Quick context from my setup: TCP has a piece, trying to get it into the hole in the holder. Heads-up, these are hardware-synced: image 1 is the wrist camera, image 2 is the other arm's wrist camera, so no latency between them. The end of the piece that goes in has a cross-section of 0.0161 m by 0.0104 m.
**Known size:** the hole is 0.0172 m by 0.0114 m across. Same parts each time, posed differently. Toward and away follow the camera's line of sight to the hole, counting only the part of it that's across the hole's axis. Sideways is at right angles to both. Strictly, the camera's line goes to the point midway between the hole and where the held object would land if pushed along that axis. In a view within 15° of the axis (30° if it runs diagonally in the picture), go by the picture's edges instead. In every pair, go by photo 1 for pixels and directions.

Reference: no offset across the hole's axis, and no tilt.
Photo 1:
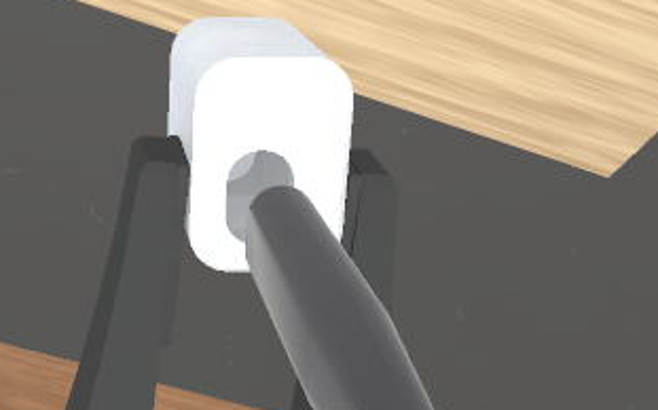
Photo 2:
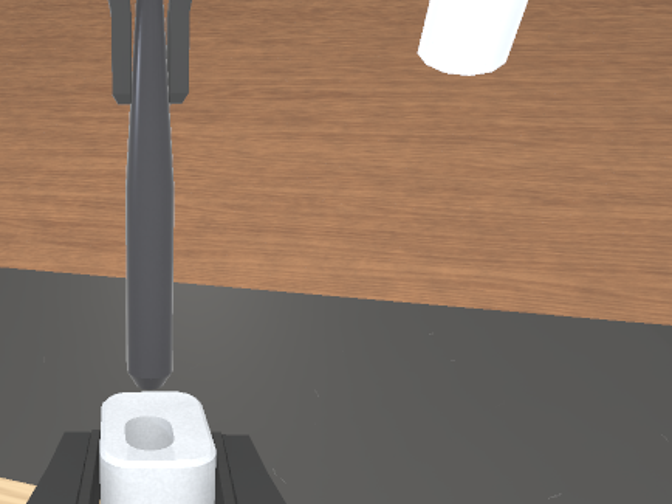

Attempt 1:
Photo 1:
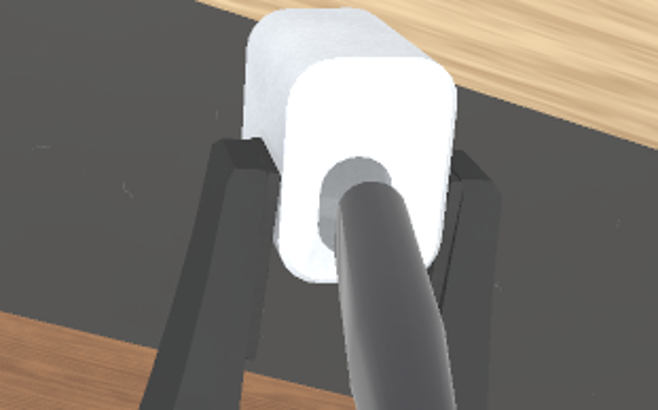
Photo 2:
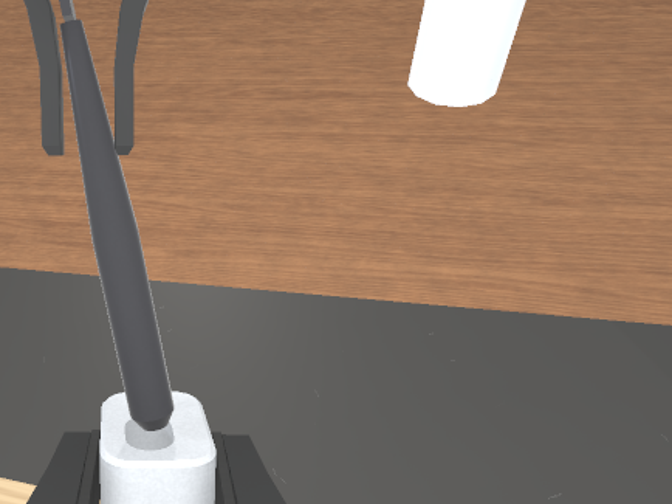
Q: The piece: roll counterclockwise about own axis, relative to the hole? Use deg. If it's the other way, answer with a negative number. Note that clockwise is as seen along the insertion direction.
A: -1
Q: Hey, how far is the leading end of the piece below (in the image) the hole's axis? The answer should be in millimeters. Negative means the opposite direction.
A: 1.1
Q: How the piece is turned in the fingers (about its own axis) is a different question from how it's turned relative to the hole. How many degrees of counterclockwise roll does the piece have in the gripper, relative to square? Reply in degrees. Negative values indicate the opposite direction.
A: 0
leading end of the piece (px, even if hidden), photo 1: [367, 221]
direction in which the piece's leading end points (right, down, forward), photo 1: [0.19, -0.31, 0.93]
